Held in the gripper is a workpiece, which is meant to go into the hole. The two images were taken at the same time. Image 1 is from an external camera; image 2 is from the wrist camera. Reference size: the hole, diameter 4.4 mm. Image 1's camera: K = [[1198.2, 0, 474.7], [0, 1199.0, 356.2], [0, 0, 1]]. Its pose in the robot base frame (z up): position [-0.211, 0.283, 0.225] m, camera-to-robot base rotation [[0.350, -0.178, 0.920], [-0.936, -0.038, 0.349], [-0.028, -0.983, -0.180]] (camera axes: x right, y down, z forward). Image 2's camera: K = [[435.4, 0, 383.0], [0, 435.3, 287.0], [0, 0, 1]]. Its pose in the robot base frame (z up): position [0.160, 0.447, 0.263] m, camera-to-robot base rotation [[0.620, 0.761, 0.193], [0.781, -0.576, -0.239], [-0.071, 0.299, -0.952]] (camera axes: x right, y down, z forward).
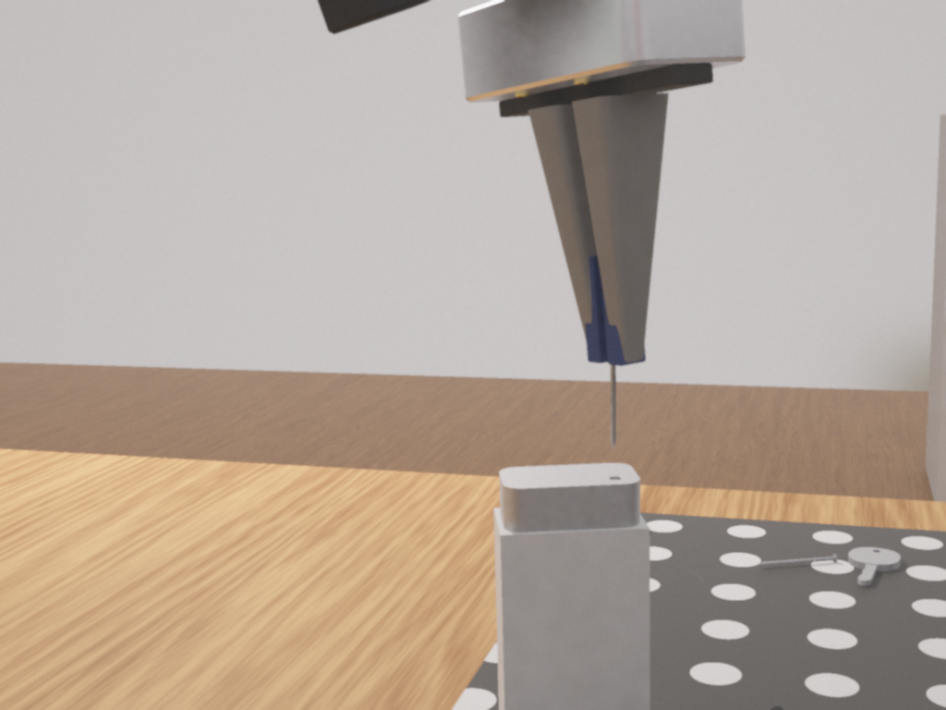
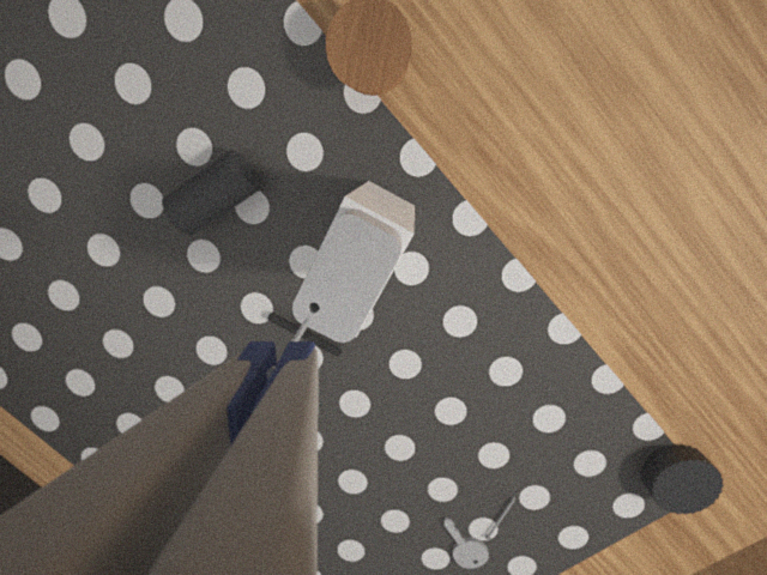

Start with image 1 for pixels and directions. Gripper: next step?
It's lined up and straight, so slide it straight in.
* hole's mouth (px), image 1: (615, 478)
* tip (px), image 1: (613, 448)
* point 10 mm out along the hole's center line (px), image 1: (615, 450)
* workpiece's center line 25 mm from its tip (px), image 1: (613, 378)
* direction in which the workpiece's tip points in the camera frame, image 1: [0.03, 0.98, 0.17]
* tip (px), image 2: (309, 317)
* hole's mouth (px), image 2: (313, 308)
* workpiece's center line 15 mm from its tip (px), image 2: (299, 334)
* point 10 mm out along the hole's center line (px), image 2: (307, 317)
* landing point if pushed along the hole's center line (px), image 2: (315, 307)
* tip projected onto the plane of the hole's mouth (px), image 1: (613, 477)
